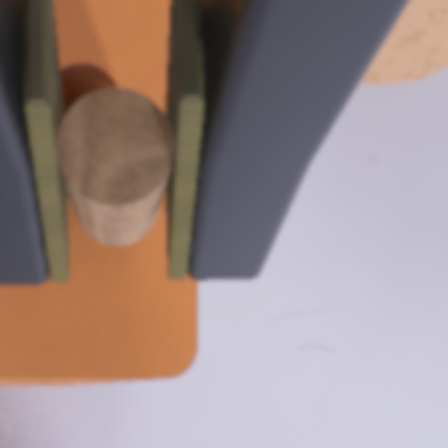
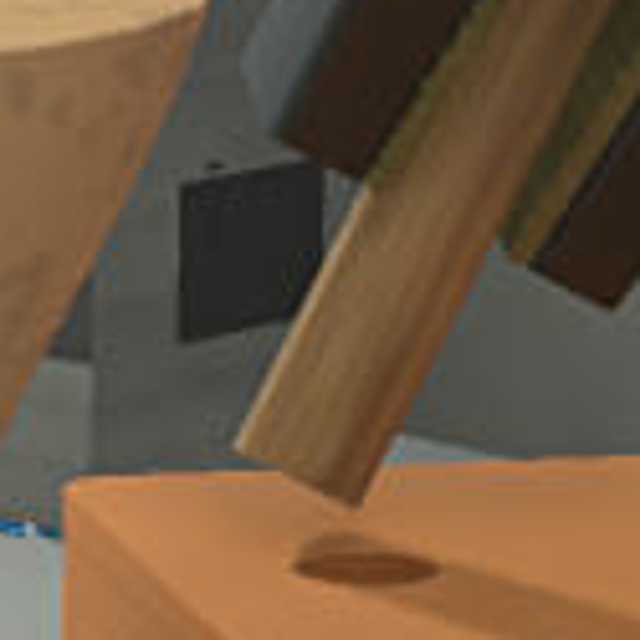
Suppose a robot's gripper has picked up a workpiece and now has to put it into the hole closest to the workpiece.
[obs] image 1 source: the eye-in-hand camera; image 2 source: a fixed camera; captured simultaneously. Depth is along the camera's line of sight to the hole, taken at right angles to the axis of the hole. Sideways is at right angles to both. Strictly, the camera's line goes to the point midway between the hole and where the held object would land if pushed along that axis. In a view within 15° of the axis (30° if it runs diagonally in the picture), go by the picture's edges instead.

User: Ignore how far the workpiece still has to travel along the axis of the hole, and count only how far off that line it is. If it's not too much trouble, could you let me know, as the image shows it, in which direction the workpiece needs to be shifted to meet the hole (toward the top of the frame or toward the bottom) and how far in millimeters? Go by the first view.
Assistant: Toward the top of the frame, 11.0 mm
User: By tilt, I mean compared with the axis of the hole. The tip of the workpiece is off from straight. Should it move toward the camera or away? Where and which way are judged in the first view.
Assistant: toward
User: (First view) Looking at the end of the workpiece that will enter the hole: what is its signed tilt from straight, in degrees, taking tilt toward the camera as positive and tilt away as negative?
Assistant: -27°
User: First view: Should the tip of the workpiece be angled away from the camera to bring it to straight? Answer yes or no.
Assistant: no
